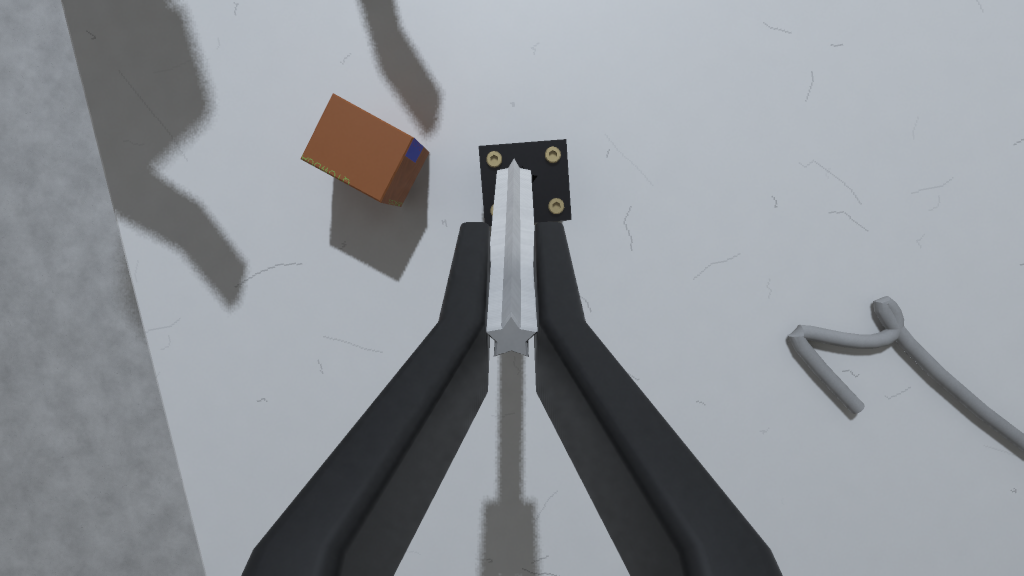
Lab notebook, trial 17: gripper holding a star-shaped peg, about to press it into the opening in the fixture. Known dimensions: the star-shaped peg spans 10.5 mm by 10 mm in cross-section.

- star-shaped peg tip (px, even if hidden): (514, 175)
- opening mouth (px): (523, 181)
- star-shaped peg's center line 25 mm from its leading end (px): (513, 206)
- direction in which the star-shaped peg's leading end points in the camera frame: [0.01, -0.51, 0.86]
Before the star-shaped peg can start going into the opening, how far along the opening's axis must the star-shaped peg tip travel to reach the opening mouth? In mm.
Can't tell exactly when looking along the axis: about 17 to 40 mm. A side view would help.
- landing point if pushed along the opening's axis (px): (513, 184)
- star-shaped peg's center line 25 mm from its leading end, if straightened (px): (514, 166)
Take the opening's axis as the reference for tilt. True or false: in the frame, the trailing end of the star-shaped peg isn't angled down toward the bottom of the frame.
False
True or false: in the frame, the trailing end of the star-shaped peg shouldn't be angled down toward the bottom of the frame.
True
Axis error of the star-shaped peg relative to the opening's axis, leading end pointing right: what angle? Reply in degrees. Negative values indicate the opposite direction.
1
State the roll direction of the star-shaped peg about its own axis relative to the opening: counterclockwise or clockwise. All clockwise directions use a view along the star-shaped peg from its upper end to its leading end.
clockwise
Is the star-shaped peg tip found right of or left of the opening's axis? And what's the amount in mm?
4 mm left
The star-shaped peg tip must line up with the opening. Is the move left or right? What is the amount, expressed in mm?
4 mm right
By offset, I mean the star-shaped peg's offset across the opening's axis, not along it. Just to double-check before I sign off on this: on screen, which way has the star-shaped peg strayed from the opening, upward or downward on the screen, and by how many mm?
Downward, 1 mm
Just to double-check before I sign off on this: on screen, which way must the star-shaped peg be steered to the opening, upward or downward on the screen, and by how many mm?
Upward, 1 mm
